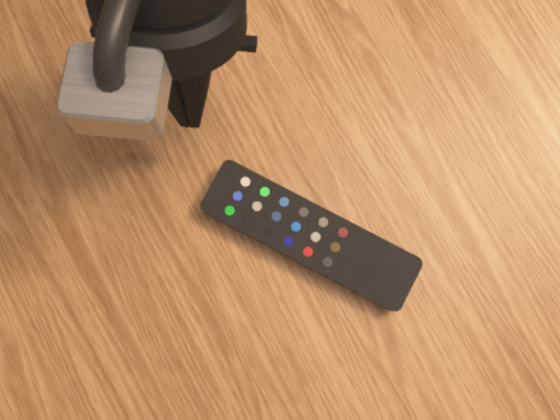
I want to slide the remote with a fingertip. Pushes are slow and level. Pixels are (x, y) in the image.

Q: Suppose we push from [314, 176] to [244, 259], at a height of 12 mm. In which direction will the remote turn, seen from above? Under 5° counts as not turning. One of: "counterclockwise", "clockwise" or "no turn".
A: counterclockwise
